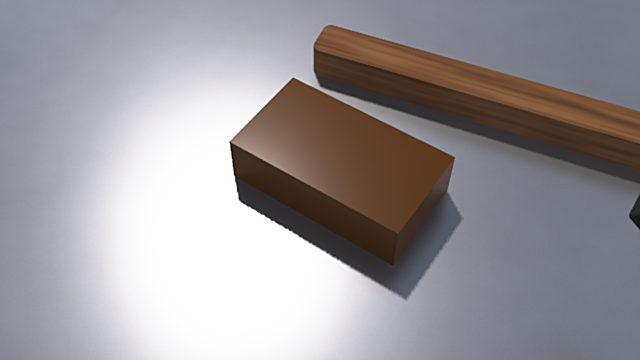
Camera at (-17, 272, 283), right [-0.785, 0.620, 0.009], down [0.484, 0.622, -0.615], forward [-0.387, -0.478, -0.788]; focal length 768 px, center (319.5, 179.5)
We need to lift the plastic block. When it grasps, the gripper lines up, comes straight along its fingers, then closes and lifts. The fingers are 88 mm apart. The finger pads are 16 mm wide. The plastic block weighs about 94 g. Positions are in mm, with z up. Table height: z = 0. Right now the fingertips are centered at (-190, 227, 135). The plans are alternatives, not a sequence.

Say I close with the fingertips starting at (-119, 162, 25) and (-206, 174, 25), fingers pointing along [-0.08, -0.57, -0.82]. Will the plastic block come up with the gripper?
No.

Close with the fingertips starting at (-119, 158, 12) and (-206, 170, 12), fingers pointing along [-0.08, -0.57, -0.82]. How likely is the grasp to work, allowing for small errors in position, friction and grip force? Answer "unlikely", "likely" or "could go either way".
unlikely

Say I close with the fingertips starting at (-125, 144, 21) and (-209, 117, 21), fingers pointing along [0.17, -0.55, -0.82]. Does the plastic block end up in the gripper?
Yes.

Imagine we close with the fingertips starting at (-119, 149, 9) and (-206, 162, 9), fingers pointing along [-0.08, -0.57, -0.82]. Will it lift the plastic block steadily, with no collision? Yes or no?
No

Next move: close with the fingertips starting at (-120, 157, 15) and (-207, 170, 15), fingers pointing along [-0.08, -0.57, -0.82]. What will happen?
A finger catches its edge, and pushes it aside.

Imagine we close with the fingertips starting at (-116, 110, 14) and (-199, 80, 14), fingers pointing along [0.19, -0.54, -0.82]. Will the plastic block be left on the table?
No

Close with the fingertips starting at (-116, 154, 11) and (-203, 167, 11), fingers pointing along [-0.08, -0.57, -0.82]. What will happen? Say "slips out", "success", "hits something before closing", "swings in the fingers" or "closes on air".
slips out
